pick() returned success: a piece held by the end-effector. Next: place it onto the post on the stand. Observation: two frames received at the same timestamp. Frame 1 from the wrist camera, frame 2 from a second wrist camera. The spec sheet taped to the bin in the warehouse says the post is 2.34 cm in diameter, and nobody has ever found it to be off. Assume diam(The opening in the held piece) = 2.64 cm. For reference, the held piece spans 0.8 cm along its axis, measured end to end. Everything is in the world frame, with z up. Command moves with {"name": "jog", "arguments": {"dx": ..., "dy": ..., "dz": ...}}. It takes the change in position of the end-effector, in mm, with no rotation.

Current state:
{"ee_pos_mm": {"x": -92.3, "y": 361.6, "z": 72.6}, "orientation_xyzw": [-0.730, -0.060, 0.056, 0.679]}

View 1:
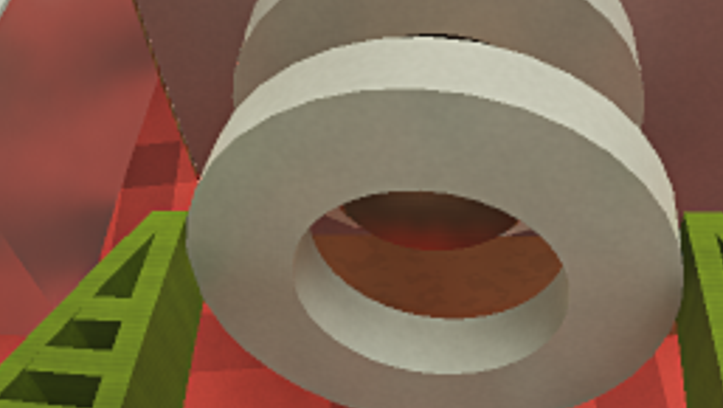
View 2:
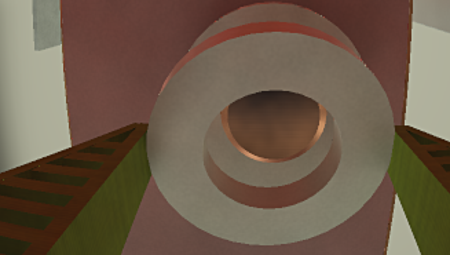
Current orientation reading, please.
[-0.730, -0.060, 0.056, 0.679]
